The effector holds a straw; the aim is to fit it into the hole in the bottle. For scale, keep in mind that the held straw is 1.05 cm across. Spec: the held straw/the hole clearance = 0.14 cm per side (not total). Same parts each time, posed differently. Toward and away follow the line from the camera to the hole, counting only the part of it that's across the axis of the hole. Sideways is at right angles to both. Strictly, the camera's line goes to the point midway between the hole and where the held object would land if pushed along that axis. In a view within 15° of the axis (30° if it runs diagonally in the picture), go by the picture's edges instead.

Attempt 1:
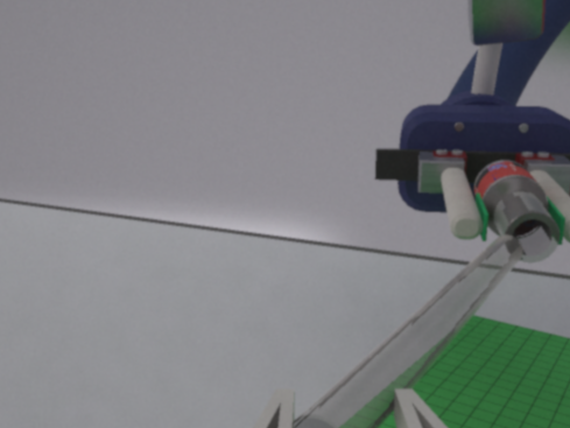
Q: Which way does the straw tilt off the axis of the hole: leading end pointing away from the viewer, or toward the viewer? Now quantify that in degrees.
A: Away, 13°

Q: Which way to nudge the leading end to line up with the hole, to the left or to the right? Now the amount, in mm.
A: Right, 9 mm

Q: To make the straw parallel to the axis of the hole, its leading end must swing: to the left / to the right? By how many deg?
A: Left, 14°

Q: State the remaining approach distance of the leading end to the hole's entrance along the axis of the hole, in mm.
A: 7 mm

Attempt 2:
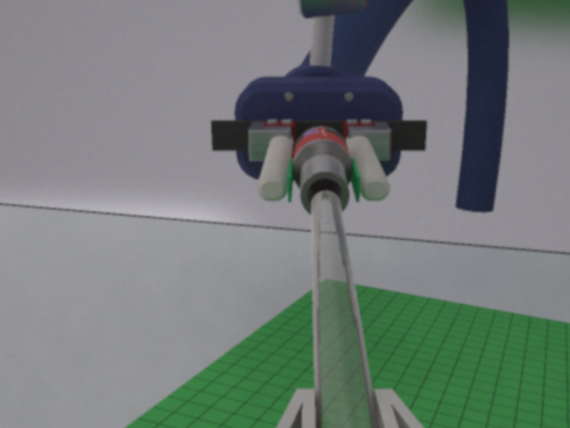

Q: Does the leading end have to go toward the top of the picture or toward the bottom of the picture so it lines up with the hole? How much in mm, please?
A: 0 mm

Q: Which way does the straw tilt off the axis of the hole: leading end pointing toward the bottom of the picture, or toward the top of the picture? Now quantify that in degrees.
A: 0°

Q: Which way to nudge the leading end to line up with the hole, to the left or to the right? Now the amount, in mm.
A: 0 mm

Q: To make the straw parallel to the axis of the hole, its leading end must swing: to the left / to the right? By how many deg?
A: 0°

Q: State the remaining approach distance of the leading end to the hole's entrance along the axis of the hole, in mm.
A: Can't tell exactly when looking along the axis: roughly 0 to 18 mm. A side view would settle it.

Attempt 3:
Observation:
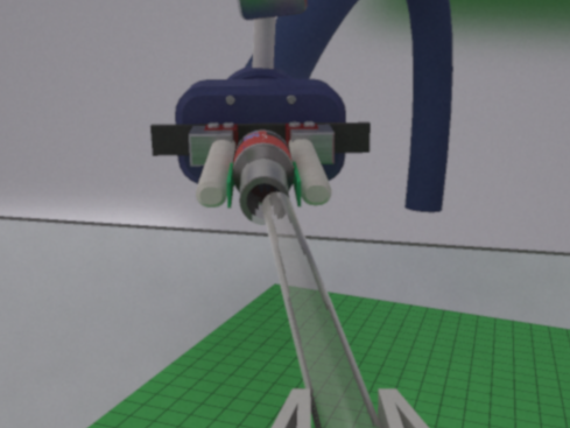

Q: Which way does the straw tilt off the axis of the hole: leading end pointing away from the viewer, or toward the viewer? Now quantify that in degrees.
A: 0°

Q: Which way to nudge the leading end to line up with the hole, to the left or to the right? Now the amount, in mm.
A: Left, 4 mm

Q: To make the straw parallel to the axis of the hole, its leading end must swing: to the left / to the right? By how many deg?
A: Right, 3°

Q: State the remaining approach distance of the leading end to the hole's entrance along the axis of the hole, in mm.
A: 8 mm

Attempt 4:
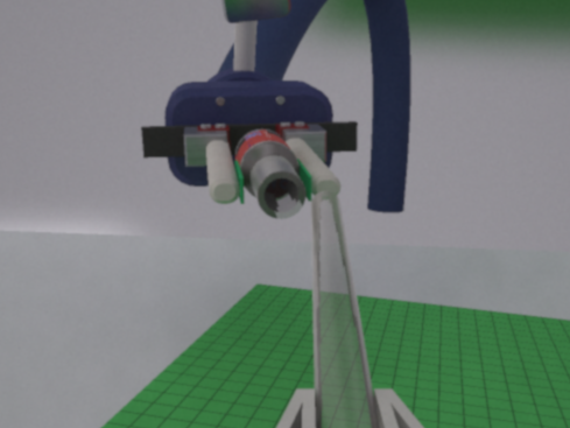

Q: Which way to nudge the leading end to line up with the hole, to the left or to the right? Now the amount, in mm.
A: Left, 12 mm

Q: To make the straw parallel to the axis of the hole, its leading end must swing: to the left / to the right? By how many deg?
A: Left, 8°

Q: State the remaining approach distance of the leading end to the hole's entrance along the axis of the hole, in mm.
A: 17 mm

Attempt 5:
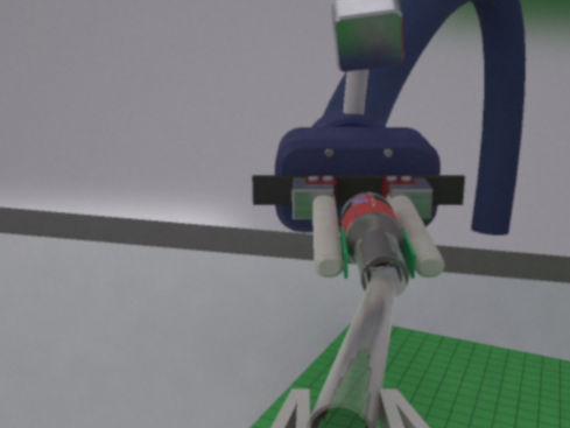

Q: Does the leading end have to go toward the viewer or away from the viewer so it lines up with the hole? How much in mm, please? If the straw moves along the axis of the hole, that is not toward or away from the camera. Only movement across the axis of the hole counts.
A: Away, 2 mm

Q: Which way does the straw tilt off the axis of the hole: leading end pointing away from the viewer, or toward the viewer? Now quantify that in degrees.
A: Away, 16°

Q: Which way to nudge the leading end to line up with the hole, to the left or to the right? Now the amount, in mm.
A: Right, 2 mm

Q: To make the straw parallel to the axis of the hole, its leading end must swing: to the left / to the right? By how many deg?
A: Left, 5°

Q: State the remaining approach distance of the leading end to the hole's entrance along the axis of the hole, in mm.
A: 13 mm

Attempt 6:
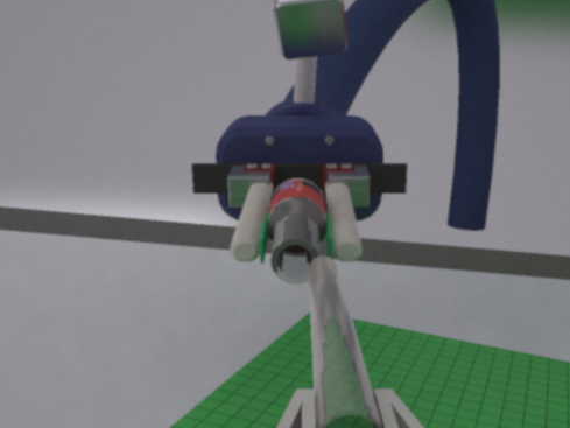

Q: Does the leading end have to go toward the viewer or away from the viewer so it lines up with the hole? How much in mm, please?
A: 0 mm

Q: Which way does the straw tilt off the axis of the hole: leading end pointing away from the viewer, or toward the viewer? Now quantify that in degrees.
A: Away, 11°

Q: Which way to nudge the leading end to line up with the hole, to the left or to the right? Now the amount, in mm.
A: Left, 10 mm

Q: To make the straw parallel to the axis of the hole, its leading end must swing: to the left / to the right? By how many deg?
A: 0°

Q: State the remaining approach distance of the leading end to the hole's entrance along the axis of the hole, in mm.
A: 8 mm

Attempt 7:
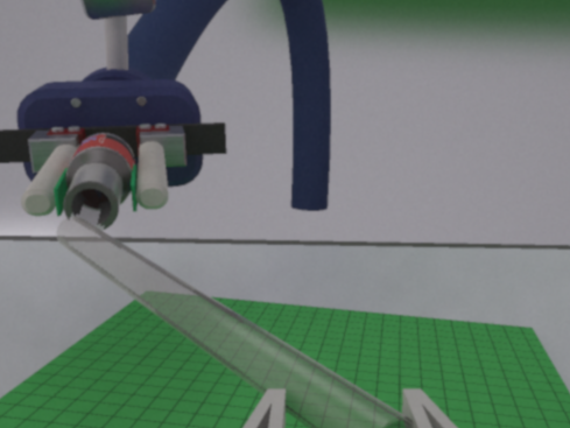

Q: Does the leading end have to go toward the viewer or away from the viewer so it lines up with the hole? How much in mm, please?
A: Toward, 4 mm

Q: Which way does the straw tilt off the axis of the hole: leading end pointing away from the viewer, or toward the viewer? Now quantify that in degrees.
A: Away, 11°

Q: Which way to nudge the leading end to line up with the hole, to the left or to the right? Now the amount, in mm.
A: Right, 3 mm

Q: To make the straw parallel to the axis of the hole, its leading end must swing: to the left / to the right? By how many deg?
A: Right, 23°

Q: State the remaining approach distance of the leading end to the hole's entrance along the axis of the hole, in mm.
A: 22 mm
